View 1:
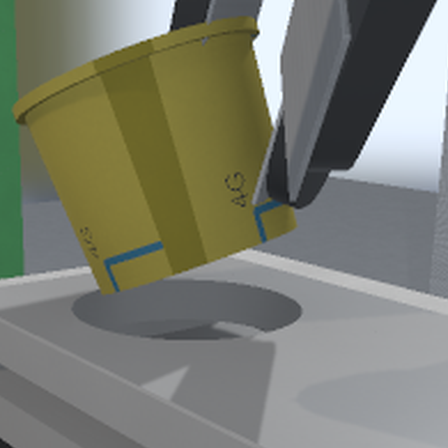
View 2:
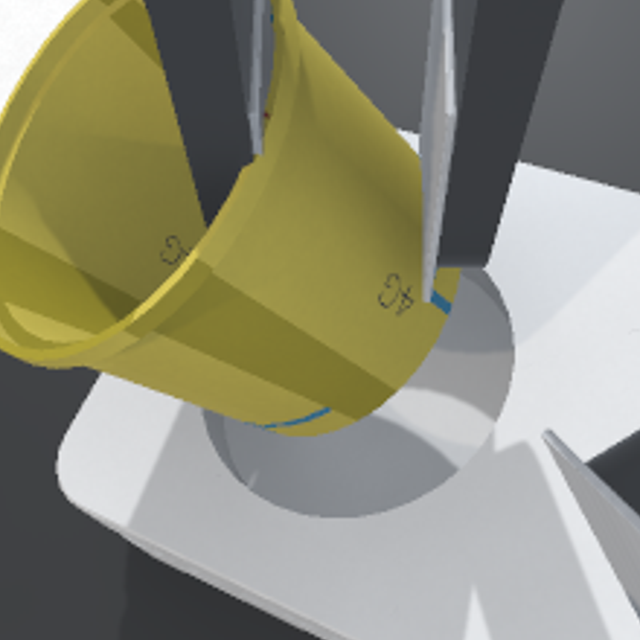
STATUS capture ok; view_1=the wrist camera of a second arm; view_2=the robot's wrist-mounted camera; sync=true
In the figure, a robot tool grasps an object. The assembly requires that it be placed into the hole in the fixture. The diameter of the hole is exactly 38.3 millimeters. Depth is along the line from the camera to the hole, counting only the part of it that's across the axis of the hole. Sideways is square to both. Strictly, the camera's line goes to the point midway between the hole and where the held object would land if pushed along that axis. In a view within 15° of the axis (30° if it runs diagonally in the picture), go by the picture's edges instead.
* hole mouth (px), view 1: (186, 306)
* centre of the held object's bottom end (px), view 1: (198, 260)
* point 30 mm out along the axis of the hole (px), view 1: (188, 122)
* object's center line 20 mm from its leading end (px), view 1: (160, 147)
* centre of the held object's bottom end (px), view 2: (332, 292)
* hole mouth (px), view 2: (351, 363)
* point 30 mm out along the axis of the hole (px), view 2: (268, 224)
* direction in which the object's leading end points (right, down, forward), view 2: [0.60, 0.29, 0.74]
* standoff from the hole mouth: 6.6 mm
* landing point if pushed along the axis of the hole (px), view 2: (347, 319)
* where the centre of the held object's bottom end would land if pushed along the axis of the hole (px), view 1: (197, 298)

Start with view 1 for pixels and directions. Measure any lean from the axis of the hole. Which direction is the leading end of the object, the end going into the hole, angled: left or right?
right

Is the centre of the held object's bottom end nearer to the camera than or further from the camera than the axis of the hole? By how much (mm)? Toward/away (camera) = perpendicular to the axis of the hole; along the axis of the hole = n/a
5.7 mm further

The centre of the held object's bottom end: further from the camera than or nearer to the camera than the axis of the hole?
further

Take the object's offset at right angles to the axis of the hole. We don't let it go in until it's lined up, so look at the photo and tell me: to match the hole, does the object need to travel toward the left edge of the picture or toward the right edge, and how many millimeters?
Toward the left edge, 2.0 mm

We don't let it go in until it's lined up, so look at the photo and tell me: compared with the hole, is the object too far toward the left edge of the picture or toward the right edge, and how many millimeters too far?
Toward the right edge, 2.0 mm

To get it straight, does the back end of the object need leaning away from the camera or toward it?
Toward the camera

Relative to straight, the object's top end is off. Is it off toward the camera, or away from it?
away
